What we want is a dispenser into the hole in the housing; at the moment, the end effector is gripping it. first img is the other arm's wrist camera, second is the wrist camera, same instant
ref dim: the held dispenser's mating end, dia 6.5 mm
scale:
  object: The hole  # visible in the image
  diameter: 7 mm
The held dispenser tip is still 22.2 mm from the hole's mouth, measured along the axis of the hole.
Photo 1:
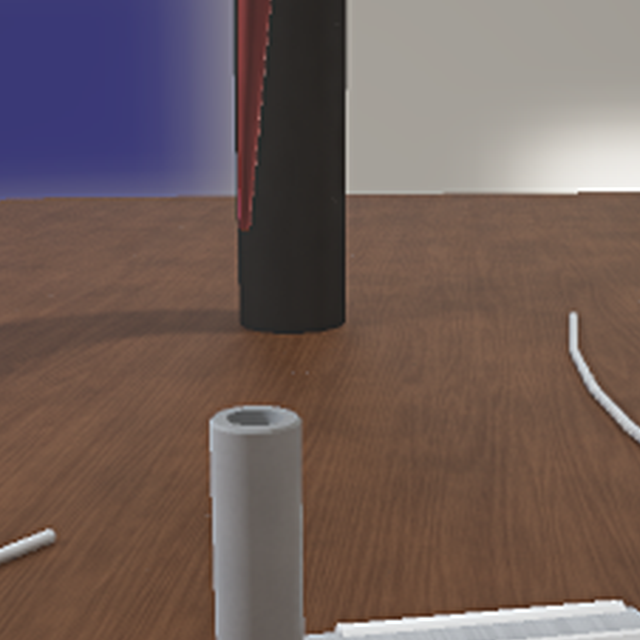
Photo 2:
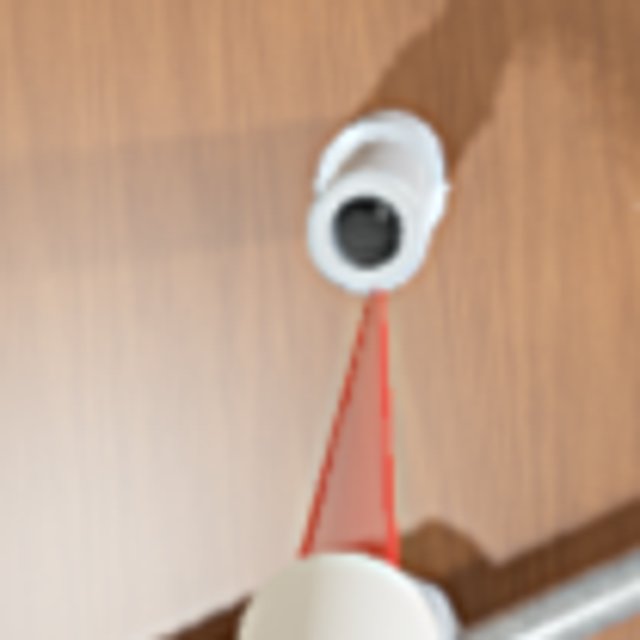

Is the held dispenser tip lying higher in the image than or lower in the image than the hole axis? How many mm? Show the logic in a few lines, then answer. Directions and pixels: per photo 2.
Tip at (376, 294), hole at (366, 232)
Gap along the axis ≈ 22.2 mm
Pushed straight in, it lands at (383, 261)
Its miss has a component of 28.9 px down in the image
Scale that way ≈ 11.28 px/mm
Offset = 28.9 / 11.28 = 2.6 mm
=> Lower, 2.6 mm
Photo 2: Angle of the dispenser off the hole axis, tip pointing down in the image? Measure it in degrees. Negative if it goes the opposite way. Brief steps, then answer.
Tip at (376, 294)
50 mm back along its center line: (340, 627)
If it were straight, that would be at (350, 421)
The difference has a component of 212.0 px down in the image
At about 19.7 px/mm, that's 212.0 / 19.7 = 10.8 mm
Its rear end leans asin(10.8 / 50) = 12° that way, so its tip points up in the image
=> -12
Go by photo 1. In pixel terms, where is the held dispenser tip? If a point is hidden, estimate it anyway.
(244, 229)
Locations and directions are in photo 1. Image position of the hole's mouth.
(255, 417)
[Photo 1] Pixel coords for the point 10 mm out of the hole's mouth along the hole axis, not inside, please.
(253, 335)
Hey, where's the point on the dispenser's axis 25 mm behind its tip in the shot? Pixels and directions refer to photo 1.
(253, 15)
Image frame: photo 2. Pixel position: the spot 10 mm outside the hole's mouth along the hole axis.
(362, 244)
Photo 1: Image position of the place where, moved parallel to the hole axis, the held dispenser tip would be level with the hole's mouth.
(248, 410)
